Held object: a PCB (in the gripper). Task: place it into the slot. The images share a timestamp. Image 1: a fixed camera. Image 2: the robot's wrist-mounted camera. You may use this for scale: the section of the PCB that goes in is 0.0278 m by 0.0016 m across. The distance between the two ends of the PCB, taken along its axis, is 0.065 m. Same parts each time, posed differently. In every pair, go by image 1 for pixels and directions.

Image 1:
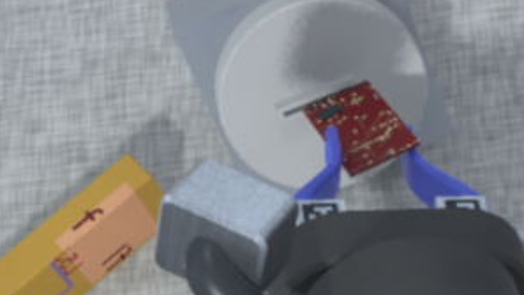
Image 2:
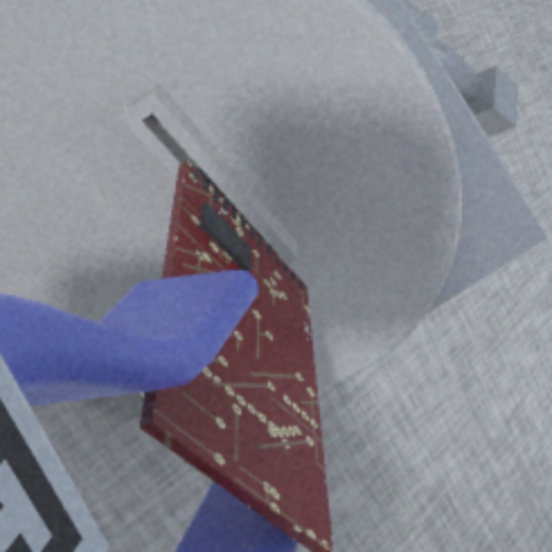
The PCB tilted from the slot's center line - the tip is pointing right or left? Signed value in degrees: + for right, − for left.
-6
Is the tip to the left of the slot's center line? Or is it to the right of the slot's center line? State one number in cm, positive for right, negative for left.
0.69
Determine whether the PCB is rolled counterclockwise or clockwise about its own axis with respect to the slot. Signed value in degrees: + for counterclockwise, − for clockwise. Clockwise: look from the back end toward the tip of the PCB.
0
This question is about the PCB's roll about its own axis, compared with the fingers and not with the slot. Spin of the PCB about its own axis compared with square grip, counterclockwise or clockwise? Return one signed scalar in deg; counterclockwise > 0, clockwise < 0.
23

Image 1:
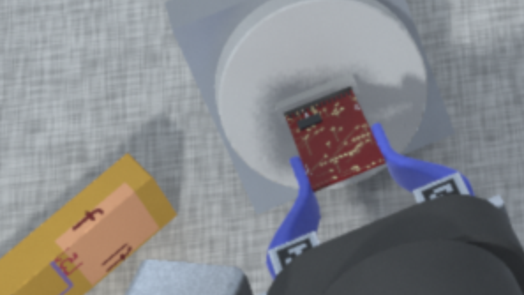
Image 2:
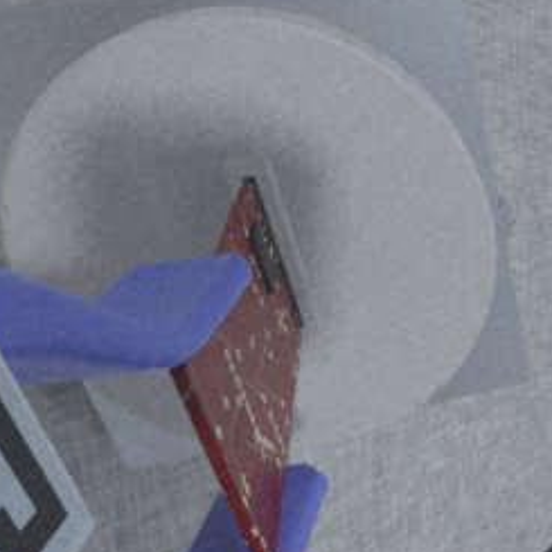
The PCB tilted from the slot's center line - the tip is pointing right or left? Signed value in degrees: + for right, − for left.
0
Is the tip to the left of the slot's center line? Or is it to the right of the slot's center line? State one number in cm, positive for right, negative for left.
0.00
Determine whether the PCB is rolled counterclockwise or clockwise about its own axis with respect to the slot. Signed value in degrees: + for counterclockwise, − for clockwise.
0
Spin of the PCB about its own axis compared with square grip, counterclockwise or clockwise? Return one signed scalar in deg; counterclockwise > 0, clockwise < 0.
0

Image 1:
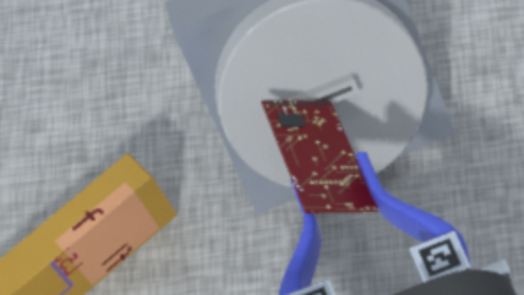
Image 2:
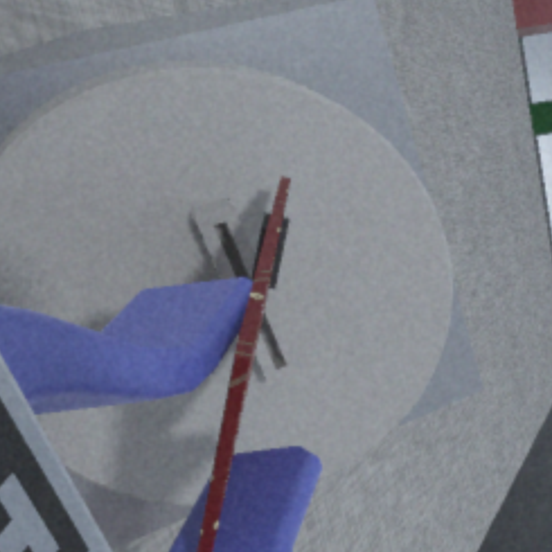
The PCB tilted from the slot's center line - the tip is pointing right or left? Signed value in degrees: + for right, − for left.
-1
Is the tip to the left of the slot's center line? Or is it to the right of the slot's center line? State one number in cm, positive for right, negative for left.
-0.78
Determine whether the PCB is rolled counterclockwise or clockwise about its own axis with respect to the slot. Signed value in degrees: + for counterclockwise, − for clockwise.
-30
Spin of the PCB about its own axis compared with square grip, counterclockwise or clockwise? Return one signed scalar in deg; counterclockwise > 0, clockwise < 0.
-27

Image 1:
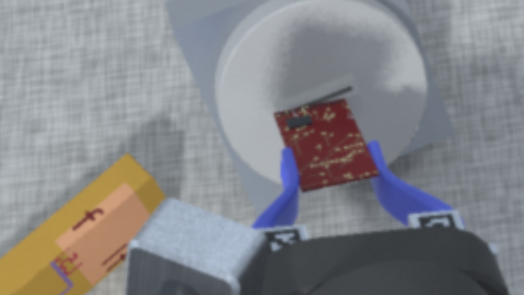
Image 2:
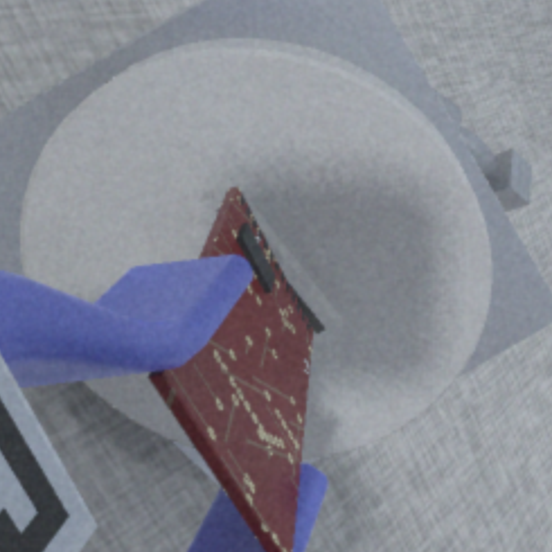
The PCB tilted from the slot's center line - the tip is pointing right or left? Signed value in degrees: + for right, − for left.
0
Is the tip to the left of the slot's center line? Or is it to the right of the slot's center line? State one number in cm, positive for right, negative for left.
-0.39
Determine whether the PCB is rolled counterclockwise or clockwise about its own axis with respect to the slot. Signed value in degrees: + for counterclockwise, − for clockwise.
-11
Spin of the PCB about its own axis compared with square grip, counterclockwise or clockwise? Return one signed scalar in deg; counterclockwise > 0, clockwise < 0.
8

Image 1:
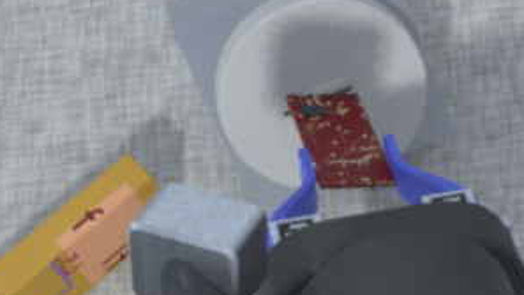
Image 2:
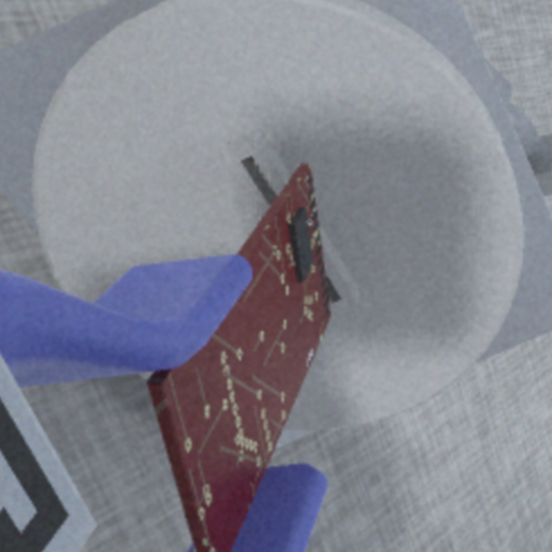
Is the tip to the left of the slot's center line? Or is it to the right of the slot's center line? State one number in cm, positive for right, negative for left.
0.20
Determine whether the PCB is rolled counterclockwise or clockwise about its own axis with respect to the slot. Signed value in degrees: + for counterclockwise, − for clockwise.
-24
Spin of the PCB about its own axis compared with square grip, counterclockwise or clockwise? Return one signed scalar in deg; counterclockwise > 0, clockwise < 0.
-10

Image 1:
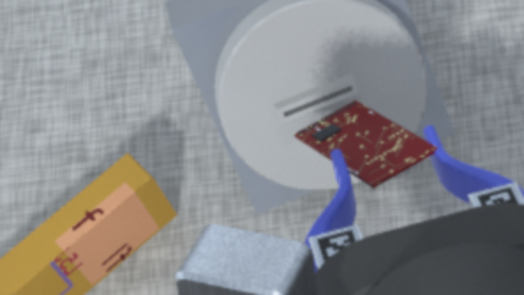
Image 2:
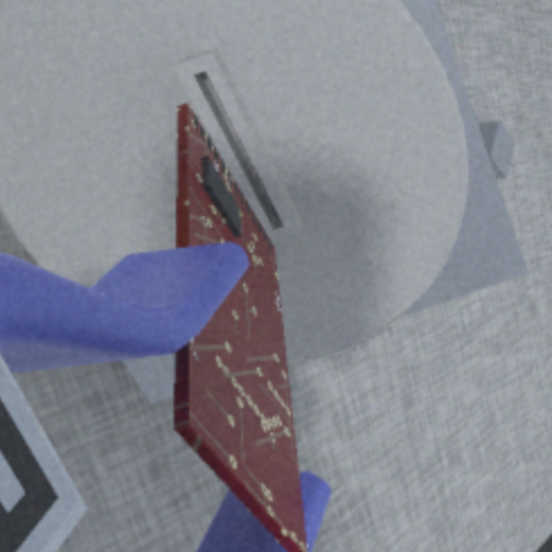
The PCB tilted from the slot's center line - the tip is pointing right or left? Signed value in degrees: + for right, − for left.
-17
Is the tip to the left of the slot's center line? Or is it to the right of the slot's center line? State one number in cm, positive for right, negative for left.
0.00
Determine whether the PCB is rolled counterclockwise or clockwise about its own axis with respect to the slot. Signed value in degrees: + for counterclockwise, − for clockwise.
-1
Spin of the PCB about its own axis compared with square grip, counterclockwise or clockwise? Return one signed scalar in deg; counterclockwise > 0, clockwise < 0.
8
